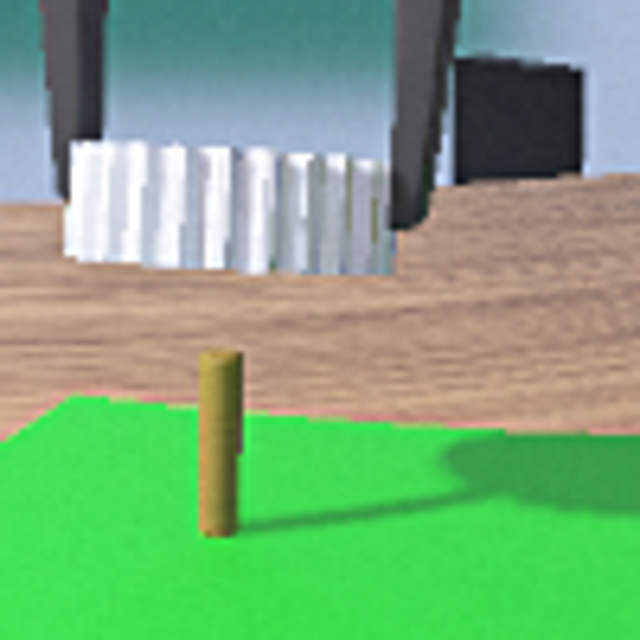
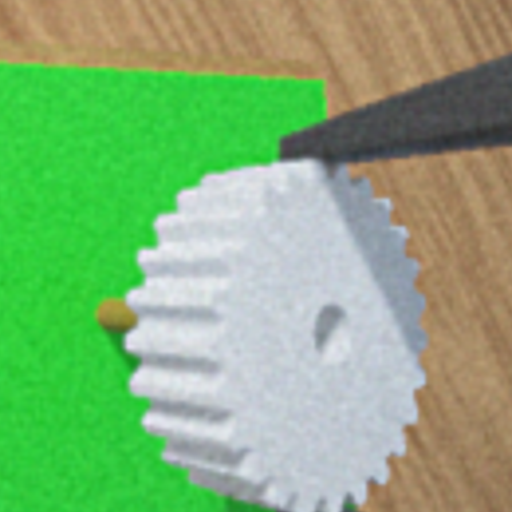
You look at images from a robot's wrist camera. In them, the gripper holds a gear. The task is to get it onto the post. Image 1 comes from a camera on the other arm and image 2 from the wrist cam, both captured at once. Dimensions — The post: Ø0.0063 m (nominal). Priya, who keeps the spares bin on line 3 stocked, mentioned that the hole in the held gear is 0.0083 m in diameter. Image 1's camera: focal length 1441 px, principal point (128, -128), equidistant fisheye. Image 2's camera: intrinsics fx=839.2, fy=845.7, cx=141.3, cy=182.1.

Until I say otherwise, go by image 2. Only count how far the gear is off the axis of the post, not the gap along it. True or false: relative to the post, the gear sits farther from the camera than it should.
True
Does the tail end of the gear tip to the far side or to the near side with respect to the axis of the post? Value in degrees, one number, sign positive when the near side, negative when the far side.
-10.9
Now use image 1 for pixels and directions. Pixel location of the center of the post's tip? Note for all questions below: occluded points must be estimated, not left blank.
(221, 352)
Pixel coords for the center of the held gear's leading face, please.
(229, 266)
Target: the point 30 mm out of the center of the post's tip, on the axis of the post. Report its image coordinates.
(223, 148)
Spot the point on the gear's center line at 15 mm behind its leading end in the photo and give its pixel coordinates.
(235, 163)
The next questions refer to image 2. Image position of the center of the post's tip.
(188, 323)
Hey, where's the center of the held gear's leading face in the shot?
(247, 328)
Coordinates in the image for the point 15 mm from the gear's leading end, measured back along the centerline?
(328, 333)
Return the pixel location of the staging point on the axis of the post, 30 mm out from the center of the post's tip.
(310, 337)
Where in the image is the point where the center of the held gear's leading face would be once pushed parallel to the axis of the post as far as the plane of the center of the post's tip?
(202, 323)
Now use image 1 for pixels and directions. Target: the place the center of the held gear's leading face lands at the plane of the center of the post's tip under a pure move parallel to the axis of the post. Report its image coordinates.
(228, 348)
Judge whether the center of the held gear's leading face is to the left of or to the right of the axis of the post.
right
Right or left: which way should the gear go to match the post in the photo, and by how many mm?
Left, 1.0 mm
